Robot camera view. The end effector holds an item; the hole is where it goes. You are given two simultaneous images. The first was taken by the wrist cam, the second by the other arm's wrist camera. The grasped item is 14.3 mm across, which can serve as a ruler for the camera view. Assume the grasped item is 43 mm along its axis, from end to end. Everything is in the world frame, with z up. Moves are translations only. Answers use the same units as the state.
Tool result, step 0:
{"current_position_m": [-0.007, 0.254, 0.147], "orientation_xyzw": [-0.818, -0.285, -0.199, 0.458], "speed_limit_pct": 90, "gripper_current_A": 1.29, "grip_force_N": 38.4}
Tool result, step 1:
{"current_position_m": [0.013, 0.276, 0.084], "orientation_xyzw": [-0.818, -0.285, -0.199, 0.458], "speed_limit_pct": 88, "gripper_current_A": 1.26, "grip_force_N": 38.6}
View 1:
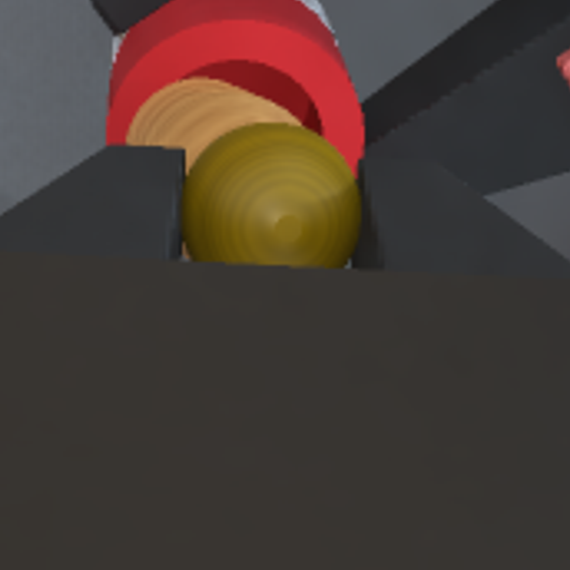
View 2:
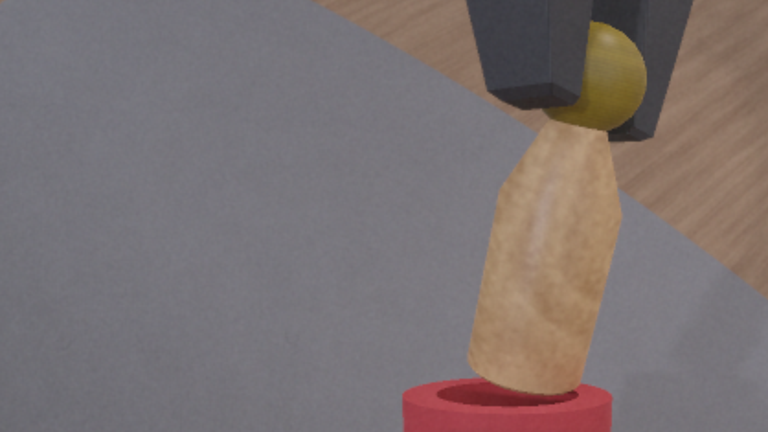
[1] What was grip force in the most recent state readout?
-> 38.6 N

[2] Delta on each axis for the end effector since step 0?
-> [0.020, 0.022, -0.063]
